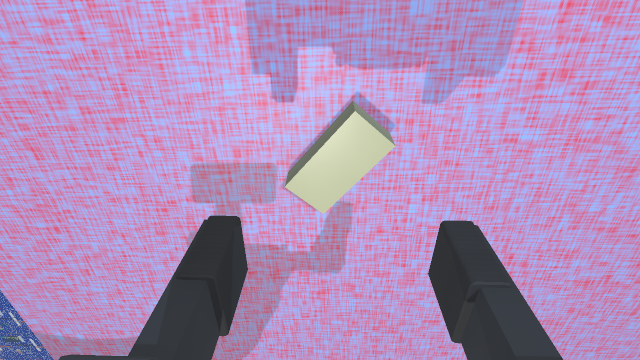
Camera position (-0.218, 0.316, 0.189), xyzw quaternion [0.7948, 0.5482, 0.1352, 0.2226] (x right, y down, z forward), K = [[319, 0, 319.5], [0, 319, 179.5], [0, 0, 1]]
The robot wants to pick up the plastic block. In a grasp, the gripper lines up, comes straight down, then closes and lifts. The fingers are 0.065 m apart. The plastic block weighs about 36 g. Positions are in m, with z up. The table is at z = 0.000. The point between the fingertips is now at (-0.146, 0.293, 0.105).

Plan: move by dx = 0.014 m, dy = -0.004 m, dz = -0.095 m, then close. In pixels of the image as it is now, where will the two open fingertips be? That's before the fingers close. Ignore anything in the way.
(285, 159) and (389, 161)

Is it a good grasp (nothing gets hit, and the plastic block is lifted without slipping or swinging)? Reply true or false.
true

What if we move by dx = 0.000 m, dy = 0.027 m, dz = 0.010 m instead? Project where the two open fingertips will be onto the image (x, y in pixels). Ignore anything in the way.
(317, 243) and (535, 248)

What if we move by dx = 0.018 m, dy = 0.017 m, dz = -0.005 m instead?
(309, 257) and (484, 262)

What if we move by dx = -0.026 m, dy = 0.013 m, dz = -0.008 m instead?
(249, 160) and (452, 164)
